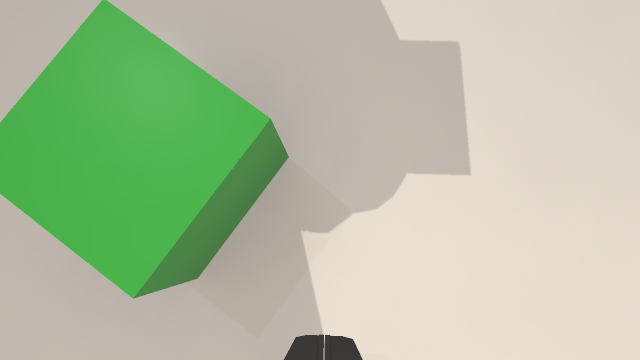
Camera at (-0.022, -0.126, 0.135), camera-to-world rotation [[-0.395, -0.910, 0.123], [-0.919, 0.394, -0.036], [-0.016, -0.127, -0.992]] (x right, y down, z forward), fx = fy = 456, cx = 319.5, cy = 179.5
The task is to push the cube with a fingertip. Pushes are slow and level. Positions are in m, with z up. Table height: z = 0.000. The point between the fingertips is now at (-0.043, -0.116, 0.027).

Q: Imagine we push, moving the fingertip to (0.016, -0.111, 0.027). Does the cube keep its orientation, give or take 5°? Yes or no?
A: No
